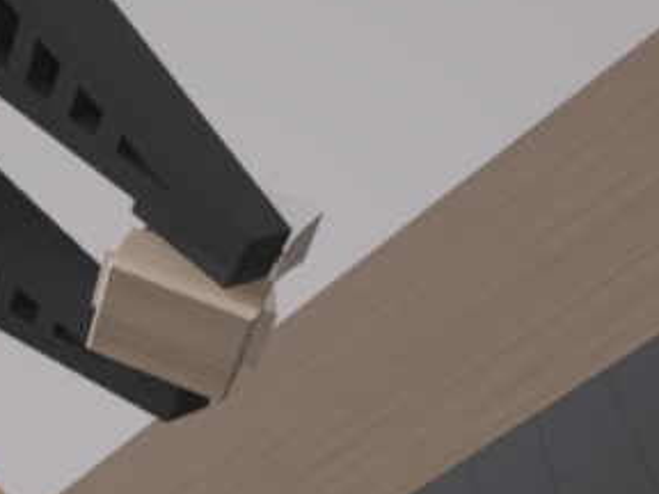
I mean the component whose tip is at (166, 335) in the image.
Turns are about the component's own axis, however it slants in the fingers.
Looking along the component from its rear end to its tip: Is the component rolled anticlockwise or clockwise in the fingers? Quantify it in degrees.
4 degrees clockwise

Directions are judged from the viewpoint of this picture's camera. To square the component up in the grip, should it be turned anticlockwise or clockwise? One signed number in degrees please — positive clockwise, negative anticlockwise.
4
